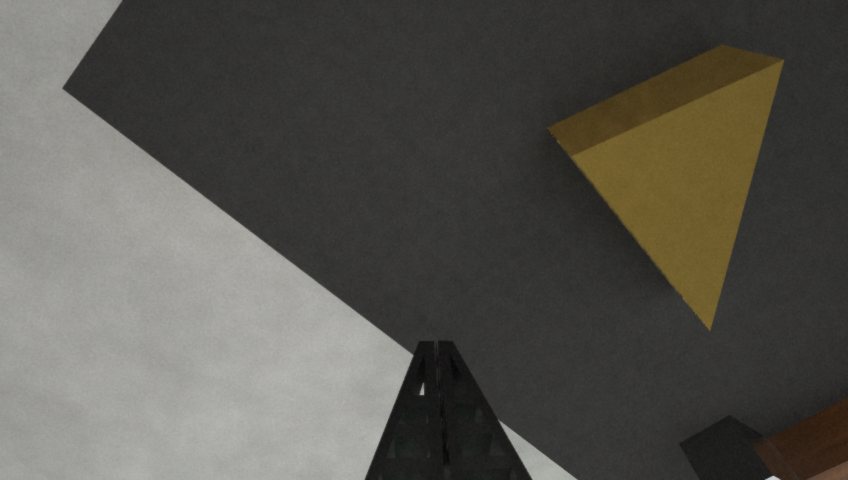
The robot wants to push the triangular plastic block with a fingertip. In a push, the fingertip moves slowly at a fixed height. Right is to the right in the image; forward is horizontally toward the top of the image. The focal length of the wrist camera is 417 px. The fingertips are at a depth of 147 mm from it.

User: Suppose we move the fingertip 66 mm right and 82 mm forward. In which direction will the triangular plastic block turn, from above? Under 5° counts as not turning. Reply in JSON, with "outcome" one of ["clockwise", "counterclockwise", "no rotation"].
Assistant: {"outcome": "clockwise"}

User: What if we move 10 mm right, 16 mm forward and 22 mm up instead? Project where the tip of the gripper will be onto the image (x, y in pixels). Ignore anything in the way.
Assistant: (476, 375)
